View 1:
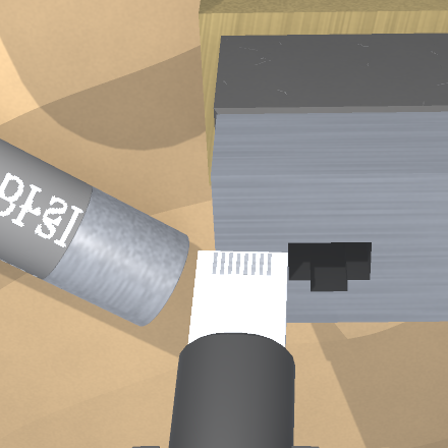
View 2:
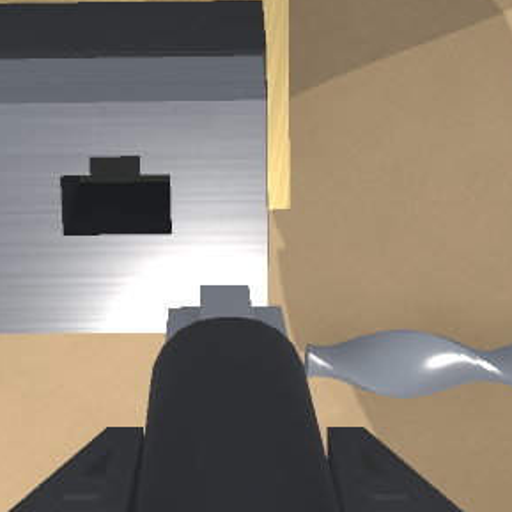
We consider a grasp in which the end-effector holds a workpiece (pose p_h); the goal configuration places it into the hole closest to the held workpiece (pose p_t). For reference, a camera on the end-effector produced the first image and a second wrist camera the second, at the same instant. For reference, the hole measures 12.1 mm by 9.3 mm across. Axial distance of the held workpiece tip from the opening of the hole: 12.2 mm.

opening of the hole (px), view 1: (329, 261)
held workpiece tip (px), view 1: (243, 266)
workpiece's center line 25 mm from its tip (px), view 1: (232, 437)
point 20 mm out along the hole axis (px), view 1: (336, 359)
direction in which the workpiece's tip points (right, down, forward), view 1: [0.03, -0.71, 0.70]
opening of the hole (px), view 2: (116, 205)
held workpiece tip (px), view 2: (224, 337)
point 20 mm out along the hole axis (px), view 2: (96, 291)
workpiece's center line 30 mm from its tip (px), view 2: (232, 459)
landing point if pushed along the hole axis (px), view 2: (225, 281)
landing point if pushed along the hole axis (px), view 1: (246, 211)
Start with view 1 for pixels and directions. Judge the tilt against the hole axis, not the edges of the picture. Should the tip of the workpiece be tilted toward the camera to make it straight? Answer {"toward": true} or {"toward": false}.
{"toward": false}
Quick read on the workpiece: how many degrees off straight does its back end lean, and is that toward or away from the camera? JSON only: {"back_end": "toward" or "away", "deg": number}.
{"back_end": "away", "deg": 12}
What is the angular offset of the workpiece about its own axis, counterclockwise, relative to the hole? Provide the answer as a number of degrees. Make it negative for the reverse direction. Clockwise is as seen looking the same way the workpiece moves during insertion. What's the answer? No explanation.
-1
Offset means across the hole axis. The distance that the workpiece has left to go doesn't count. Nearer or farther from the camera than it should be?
nearer
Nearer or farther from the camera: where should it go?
farther
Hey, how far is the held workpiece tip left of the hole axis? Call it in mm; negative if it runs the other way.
11.9
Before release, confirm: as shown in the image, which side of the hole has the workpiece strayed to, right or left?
Left
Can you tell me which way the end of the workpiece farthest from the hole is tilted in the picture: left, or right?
Left
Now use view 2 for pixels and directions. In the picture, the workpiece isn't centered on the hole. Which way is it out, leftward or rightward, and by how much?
Rightward, 13.1 mm
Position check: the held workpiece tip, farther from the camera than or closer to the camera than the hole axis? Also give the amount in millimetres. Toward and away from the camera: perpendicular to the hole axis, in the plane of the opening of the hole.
farther, 7.8 mm
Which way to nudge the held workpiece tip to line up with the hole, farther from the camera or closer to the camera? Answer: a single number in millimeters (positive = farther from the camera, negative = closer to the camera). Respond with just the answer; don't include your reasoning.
-7.8
